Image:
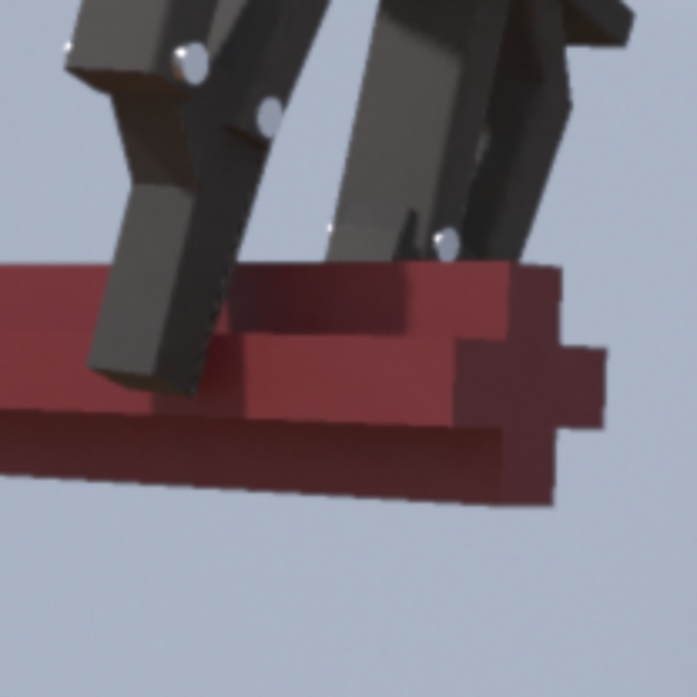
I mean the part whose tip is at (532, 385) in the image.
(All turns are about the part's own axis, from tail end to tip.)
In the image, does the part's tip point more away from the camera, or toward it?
toward
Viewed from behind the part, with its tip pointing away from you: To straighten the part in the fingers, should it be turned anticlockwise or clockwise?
anticlockwise
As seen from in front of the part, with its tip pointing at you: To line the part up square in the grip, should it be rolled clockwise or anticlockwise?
clockwise
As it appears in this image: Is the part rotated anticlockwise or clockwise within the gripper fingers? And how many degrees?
anticlockwise, 18°
